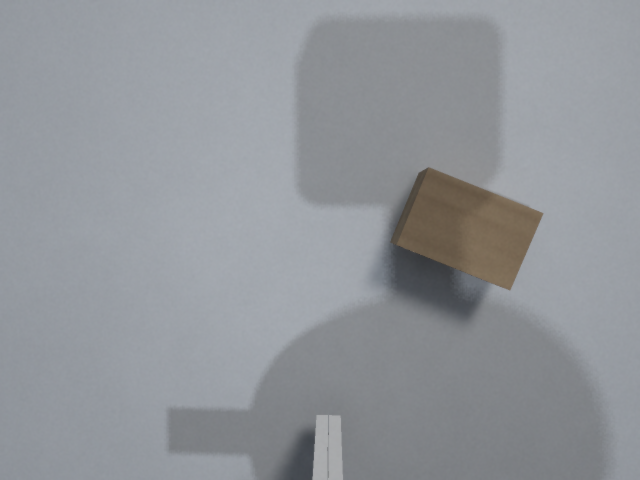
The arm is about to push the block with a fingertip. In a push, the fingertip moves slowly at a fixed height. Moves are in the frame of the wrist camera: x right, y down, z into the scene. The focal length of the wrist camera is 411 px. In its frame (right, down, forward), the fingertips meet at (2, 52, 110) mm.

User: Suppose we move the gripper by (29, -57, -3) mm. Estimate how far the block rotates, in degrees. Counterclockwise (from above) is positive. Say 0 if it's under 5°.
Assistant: -39
